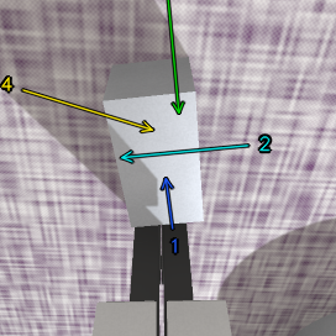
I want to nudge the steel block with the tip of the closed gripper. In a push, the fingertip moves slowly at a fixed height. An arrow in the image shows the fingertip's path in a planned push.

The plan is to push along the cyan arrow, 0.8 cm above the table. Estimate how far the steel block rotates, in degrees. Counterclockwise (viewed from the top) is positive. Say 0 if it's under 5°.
-60
